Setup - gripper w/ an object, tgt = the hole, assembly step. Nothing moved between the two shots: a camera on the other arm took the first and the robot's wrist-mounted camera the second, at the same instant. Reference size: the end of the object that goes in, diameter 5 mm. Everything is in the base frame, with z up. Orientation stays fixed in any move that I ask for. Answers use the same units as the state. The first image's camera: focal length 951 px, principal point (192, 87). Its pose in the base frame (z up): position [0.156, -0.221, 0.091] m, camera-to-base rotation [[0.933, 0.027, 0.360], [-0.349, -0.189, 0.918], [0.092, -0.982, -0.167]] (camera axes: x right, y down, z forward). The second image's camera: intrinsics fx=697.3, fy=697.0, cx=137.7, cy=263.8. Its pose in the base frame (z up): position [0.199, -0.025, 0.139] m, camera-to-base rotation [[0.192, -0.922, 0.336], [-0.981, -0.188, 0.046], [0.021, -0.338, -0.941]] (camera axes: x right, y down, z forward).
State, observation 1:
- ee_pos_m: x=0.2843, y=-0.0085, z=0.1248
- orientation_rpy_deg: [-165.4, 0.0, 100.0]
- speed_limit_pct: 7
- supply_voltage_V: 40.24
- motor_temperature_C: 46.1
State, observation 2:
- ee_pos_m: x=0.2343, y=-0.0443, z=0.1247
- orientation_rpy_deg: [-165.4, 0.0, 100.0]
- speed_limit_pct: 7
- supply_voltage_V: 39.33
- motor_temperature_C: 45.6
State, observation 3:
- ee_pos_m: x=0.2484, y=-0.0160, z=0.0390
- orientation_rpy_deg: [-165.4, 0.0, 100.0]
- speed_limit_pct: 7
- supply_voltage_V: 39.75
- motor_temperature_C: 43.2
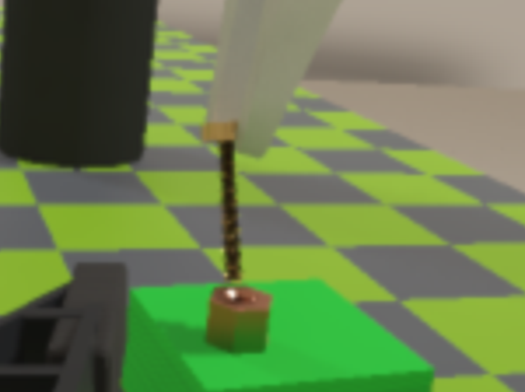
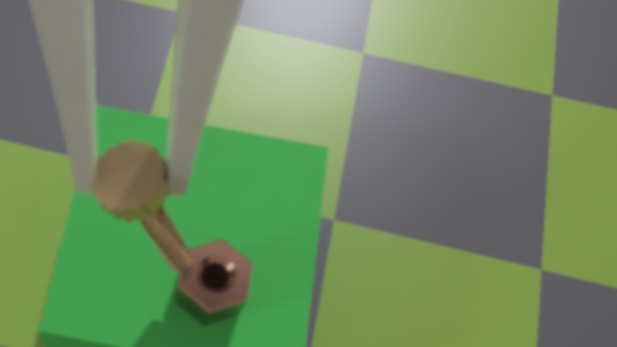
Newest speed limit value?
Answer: 7%
